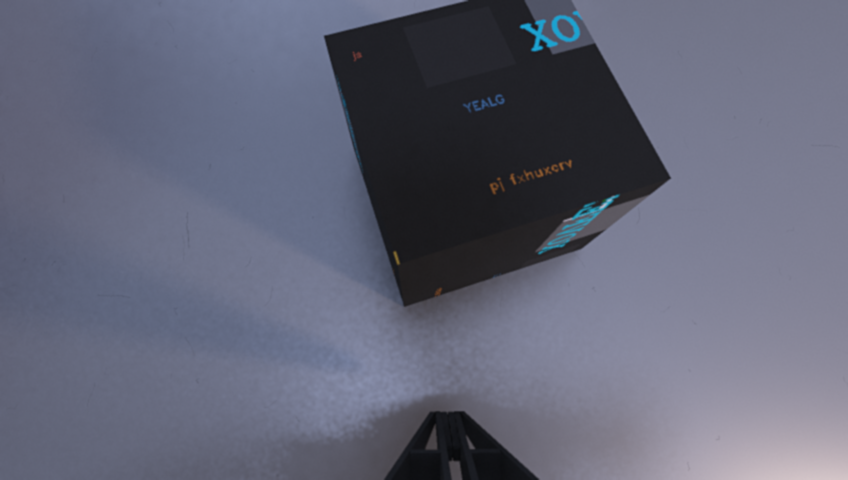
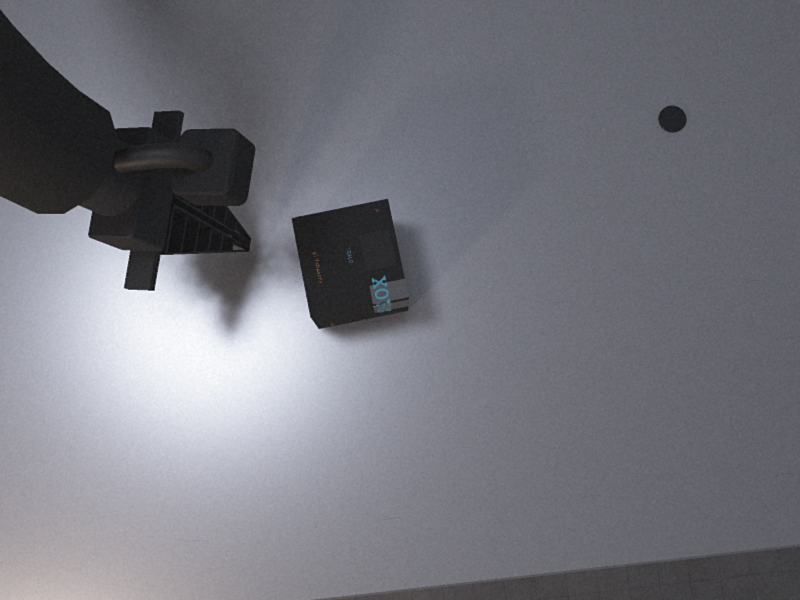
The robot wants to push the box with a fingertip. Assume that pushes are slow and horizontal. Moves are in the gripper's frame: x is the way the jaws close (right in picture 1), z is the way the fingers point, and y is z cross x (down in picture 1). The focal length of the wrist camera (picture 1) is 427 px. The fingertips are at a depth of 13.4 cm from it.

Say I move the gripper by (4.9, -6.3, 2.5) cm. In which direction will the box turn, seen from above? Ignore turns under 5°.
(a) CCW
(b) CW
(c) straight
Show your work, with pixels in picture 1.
The push goes from (447, 417) to (578, 214).
In picture 1, it goes mostly up.
The center of mass is at (473, 159). Projected to the push's height, it's at (469, 174).
The push's line passes right of the center of mass.
Pushing up, right of the center of mass, turns it counterclockwise.
Answer: a
